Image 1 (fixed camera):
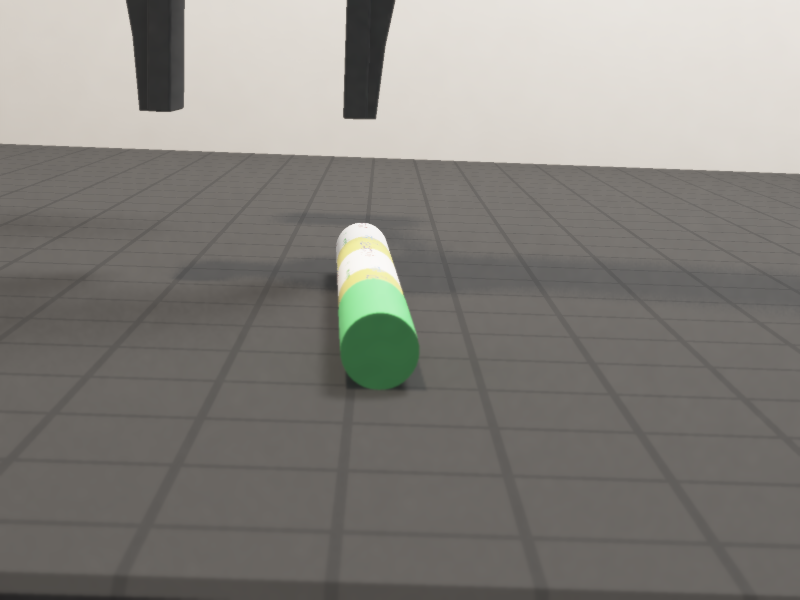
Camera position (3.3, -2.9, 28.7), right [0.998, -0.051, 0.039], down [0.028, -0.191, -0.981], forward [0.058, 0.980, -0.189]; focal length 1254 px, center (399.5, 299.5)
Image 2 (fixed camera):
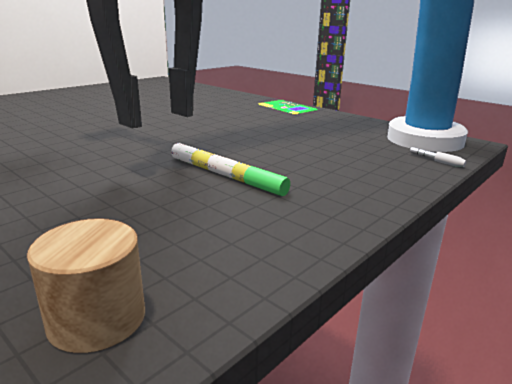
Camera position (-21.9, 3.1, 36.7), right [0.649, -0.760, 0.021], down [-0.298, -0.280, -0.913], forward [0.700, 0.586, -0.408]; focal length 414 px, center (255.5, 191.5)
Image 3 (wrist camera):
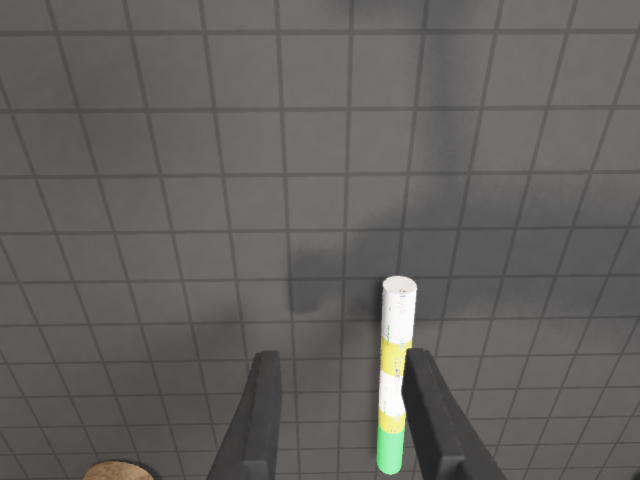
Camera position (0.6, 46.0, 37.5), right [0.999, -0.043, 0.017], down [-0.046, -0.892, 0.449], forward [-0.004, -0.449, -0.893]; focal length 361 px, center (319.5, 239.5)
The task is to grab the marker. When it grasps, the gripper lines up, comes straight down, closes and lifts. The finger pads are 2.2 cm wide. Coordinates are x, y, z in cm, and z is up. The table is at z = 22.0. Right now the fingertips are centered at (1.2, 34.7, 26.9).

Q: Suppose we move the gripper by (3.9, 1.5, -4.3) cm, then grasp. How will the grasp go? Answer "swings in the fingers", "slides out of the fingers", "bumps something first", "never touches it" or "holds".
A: holds

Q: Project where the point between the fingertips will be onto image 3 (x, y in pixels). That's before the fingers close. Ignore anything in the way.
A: (414, 277)
